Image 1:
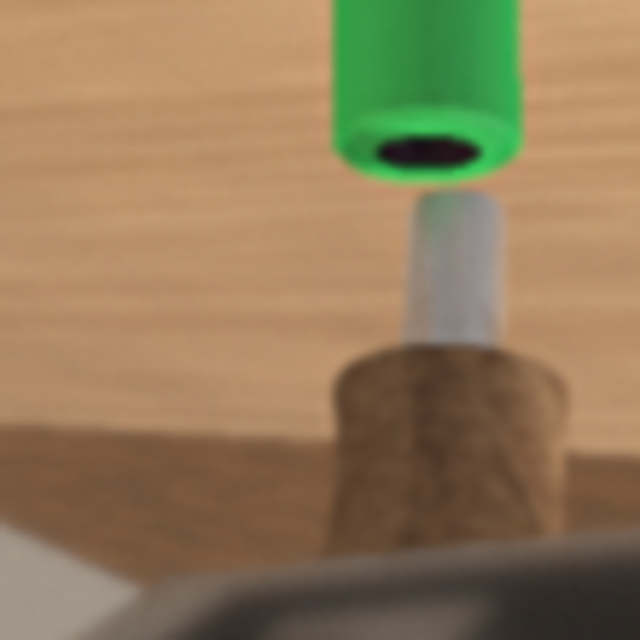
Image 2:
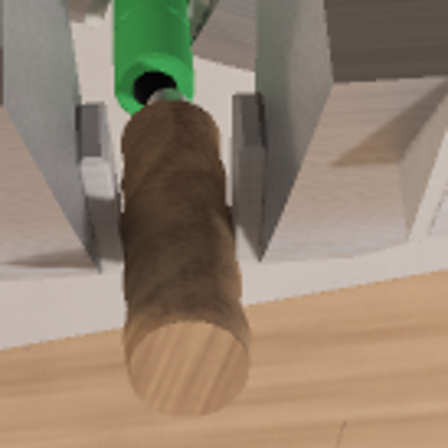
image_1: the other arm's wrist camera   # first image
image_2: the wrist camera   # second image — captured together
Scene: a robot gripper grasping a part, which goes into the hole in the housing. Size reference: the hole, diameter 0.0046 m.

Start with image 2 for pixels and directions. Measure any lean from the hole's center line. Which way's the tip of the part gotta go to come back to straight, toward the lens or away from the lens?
Toward
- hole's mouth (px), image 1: [427, 153]
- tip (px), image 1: [457, 210]
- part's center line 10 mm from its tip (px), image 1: [449, 441]
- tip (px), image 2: [168, 106]
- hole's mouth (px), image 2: [154, 89]
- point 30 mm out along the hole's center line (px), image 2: [166, 294]
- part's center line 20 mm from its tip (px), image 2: [176, 210]
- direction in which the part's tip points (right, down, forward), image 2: [-0.05, -0.53, 0.84]
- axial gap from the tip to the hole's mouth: 3 mm
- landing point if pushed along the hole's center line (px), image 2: [167, 91]
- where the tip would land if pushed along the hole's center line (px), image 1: [456, 150]
